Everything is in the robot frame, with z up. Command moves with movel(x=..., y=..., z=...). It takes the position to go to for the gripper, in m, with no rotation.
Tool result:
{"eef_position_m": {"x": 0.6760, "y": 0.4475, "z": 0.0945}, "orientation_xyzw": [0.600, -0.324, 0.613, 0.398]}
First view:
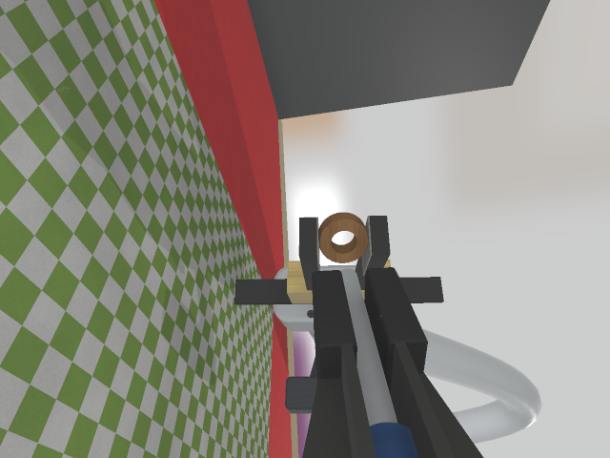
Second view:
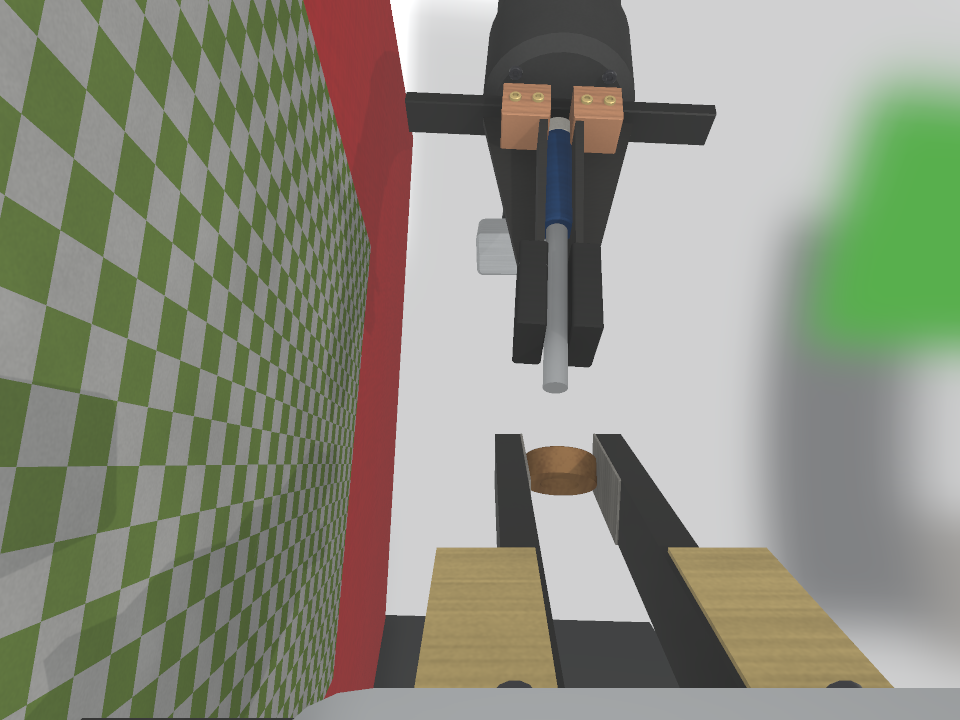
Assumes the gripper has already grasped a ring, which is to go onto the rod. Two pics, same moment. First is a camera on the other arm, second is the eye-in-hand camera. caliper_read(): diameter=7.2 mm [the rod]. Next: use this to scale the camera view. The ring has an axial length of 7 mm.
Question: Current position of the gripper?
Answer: {"x": 0.6760, "y": 0.4475, "z": 0.0945}

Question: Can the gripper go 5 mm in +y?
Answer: movel(x=0.6760, y=0.4525, z=0.0945)
